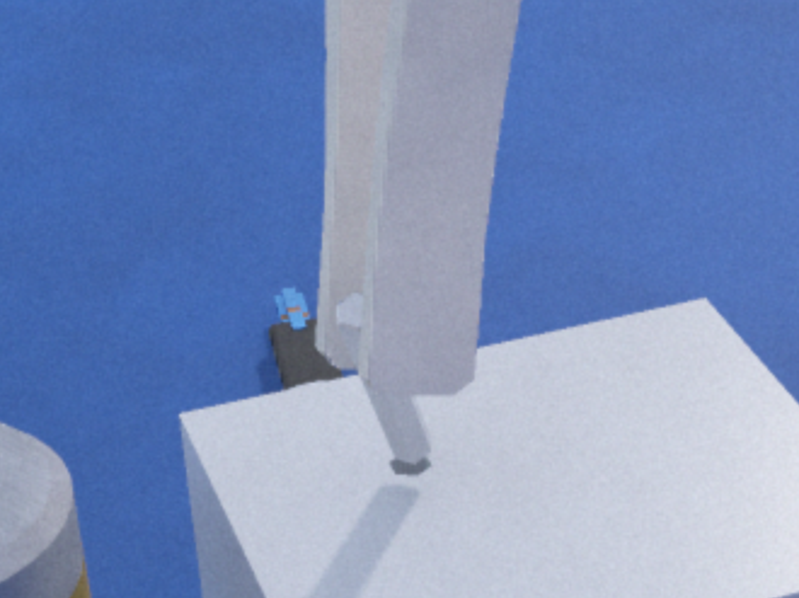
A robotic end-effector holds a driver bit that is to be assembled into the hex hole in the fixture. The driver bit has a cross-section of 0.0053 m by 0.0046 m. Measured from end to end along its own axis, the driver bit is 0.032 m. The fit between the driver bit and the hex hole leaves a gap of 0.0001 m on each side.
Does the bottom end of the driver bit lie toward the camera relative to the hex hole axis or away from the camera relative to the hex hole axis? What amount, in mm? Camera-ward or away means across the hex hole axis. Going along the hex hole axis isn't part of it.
1.0 mm toward

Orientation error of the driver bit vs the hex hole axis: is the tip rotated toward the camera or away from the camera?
away

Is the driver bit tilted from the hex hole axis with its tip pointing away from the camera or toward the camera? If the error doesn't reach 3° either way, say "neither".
away

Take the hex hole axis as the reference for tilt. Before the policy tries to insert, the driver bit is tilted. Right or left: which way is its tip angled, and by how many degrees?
Right, 9 degrees

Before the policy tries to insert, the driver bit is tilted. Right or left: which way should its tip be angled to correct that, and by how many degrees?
Left, 9 degrees

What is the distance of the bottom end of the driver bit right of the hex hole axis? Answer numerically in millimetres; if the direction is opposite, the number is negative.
0.4

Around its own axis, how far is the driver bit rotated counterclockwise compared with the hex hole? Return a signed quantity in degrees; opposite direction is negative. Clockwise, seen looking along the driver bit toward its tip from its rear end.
-16

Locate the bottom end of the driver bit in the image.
[412, 446]

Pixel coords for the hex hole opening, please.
[410, 464]

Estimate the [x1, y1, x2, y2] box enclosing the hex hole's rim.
[389, 452, 431, 475]

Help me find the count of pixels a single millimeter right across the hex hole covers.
8.2

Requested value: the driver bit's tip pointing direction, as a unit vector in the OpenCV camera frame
[0.12, 0.47, 0.87]

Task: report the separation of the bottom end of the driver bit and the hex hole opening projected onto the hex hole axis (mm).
3.2

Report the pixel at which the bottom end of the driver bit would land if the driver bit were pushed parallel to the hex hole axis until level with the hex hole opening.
[414, 468]

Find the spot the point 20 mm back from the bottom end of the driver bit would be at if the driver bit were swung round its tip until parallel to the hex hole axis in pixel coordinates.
[403, 305]
